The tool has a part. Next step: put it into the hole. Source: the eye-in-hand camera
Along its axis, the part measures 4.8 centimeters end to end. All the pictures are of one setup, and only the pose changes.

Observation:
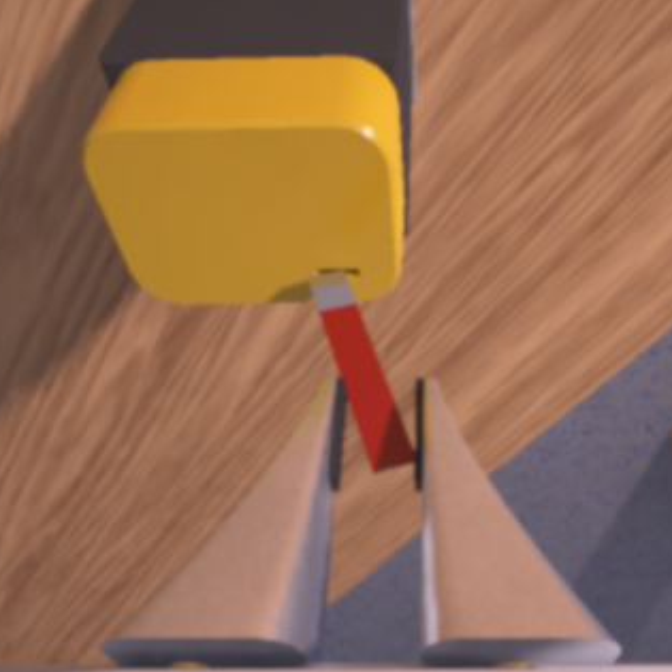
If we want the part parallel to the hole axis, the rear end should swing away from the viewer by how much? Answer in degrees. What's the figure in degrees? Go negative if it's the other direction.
4.7
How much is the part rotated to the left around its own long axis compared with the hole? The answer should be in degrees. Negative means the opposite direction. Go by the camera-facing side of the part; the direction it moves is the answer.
-1.2
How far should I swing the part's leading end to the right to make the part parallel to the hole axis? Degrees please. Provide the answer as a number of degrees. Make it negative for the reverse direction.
17.6
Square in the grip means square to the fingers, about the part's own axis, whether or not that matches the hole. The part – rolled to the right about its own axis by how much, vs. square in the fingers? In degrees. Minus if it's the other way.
-0.1
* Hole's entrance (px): [338, 273]

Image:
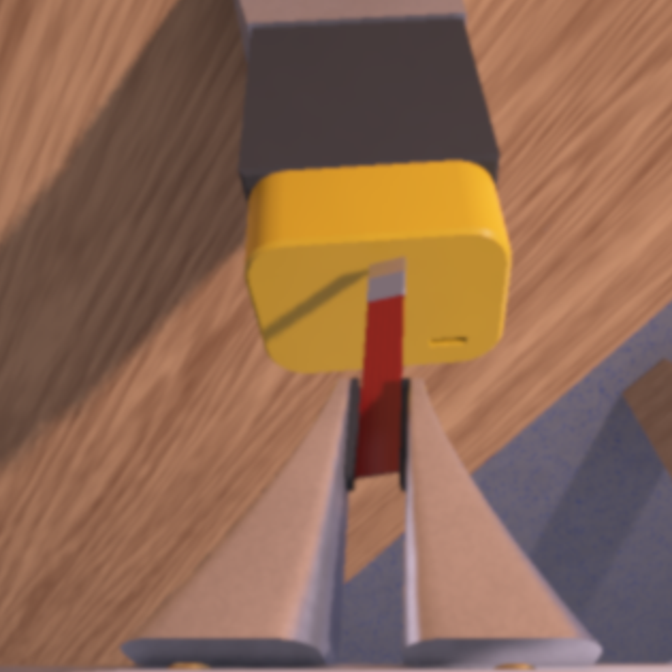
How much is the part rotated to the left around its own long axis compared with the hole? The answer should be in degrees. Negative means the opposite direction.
17.0
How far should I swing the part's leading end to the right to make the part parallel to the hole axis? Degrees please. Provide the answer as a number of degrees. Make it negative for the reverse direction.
-5.8
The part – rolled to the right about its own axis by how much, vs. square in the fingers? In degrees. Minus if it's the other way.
-17.0
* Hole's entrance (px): [448, 341]

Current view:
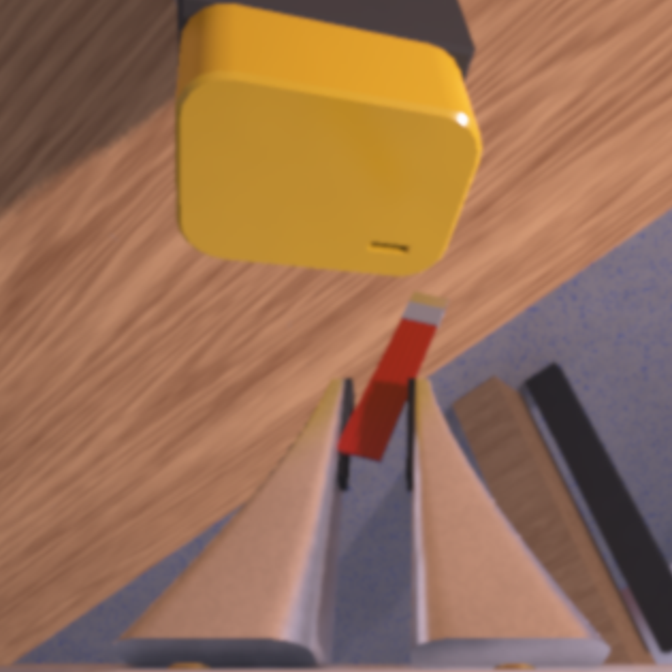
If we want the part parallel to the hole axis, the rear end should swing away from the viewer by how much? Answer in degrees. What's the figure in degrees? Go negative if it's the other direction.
19.0
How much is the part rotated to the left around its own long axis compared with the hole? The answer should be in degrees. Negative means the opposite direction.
10.5
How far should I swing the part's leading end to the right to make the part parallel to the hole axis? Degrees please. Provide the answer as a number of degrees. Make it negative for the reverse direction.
-19.7
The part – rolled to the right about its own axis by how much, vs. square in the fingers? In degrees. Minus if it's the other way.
5.9
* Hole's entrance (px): [389, 248]

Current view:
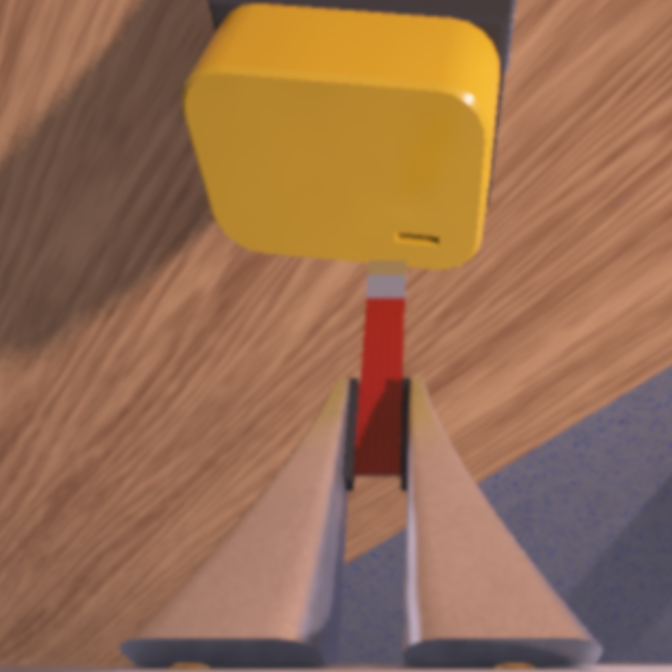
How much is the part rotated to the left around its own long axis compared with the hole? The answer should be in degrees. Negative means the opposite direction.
0.8
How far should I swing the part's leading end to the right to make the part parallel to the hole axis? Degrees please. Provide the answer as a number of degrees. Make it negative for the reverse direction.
7.2
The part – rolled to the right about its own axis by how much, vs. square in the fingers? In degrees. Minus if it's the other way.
0.0
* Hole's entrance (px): [417, 239]
